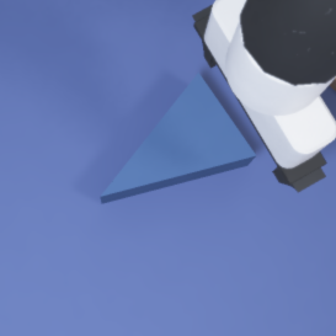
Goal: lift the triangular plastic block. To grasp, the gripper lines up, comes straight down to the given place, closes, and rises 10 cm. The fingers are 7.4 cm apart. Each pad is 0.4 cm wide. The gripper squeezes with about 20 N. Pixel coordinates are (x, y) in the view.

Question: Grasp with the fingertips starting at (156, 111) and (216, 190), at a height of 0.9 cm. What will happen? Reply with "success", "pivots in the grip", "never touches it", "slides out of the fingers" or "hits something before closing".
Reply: success
